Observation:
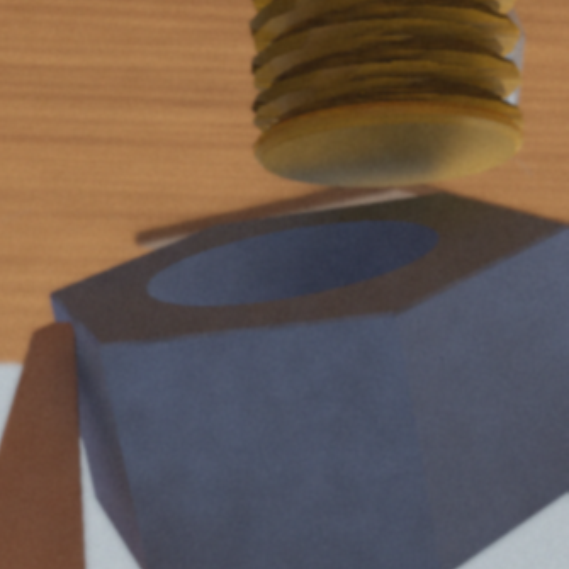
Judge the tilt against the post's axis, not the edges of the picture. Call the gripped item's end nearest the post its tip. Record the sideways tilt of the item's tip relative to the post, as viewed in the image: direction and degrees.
Left, 8°

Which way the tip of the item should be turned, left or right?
It should be turned to the right.

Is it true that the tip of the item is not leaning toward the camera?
No

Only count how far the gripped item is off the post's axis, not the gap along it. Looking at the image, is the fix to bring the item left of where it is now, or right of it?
The fix is to bring it right.

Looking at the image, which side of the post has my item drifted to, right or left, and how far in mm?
Left, 8 mm

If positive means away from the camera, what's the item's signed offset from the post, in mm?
-7 mm

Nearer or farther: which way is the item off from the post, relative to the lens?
Nearer

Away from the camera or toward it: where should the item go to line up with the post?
Away from it
